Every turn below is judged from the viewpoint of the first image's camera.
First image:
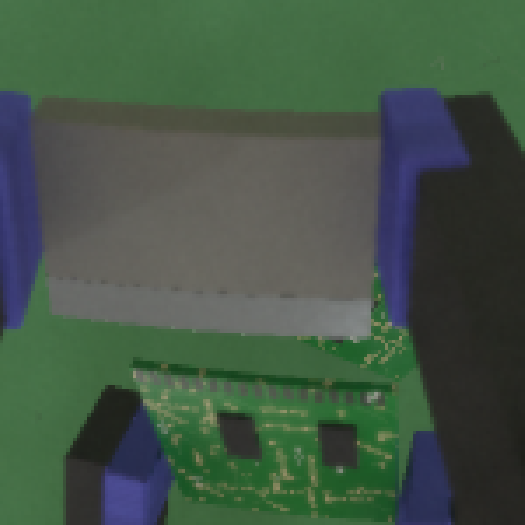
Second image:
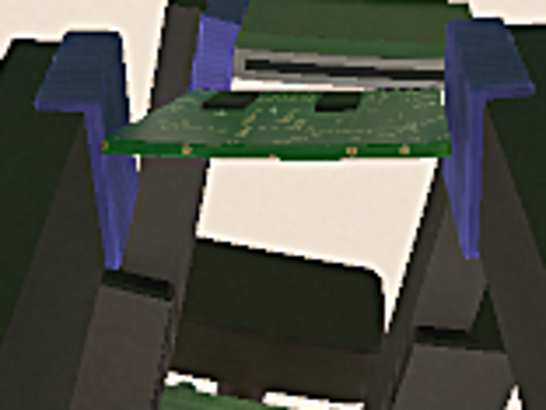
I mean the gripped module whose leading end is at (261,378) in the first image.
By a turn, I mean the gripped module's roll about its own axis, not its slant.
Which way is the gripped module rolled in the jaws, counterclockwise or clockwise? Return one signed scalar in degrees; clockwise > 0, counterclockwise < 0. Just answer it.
-1
